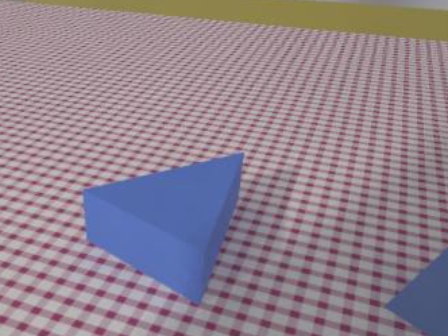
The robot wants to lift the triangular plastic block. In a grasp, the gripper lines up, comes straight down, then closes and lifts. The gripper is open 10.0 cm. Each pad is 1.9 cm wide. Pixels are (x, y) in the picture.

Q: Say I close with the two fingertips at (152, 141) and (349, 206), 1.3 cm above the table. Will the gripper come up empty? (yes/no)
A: no
